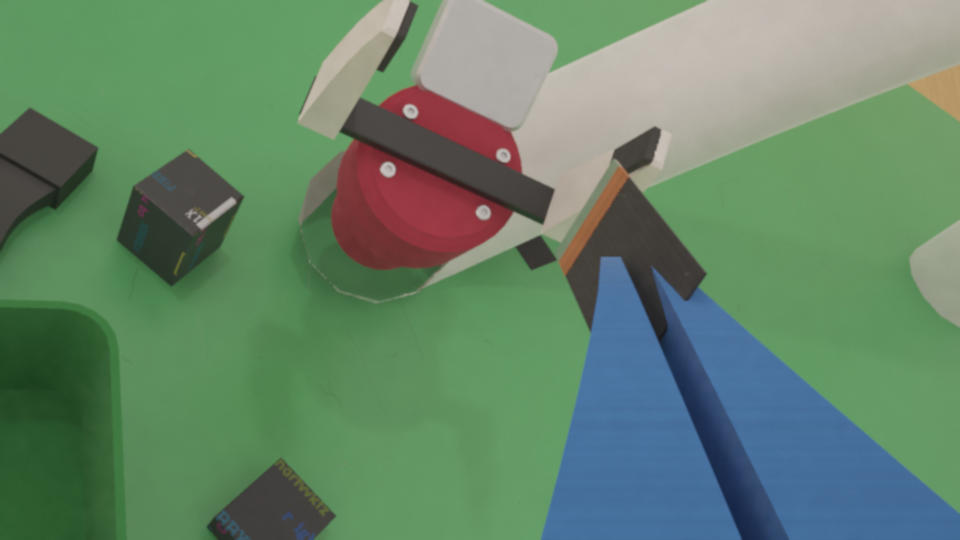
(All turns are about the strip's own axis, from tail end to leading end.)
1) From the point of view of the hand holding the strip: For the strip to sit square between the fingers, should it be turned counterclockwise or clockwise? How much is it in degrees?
Counterclockwise, 29 degrees
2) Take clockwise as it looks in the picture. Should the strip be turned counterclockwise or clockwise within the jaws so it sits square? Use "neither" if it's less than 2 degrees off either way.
Counterclockwise
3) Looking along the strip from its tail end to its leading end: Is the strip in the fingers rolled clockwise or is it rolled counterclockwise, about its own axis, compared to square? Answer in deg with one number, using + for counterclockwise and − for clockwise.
-29
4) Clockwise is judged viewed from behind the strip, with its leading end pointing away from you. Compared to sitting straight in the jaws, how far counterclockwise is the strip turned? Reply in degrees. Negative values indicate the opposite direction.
-29
